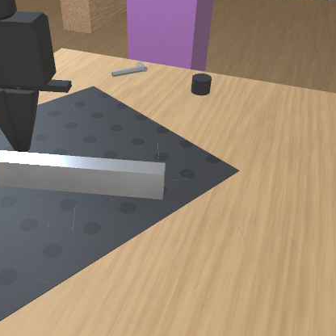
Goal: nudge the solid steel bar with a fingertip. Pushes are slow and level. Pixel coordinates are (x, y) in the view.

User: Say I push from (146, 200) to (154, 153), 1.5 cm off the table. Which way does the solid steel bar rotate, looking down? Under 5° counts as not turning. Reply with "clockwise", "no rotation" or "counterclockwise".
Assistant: counterclockwise
